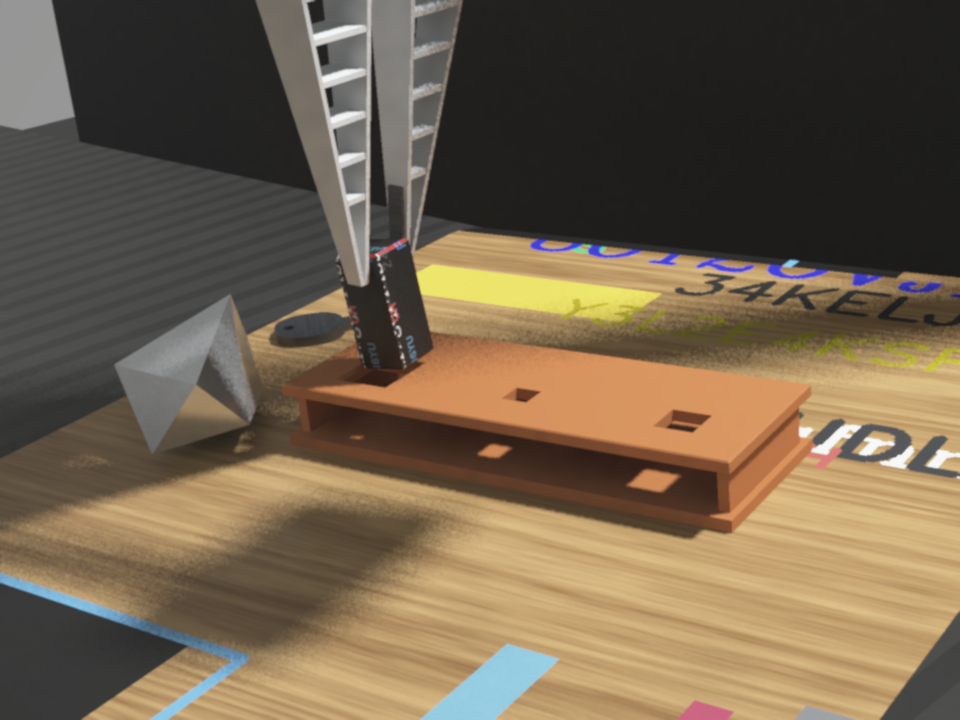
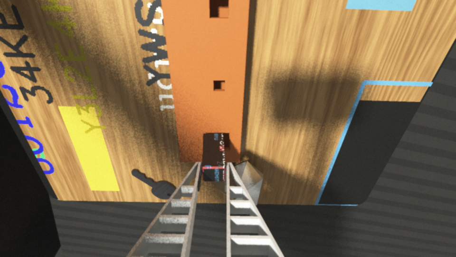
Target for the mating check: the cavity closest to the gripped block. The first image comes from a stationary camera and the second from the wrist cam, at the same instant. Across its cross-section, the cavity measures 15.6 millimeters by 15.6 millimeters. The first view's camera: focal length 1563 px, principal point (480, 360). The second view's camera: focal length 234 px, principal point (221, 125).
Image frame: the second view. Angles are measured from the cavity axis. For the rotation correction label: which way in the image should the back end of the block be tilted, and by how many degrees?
Left, 2°

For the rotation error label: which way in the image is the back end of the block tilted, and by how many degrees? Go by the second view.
Right, 2°

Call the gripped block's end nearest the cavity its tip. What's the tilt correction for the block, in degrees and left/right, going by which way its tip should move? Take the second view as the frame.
2° right

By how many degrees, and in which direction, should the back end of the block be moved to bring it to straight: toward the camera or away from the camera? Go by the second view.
6°, toward the camera

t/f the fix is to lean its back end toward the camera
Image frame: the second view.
true

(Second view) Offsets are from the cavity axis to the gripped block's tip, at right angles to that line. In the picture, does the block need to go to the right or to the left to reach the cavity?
It needs to go to the right.

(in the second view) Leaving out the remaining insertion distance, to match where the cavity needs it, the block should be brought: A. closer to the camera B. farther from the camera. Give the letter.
B

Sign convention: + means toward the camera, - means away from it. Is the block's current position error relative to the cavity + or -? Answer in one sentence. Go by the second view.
The error is +.

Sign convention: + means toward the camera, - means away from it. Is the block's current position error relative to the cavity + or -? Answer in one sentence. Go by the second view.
The error is +.
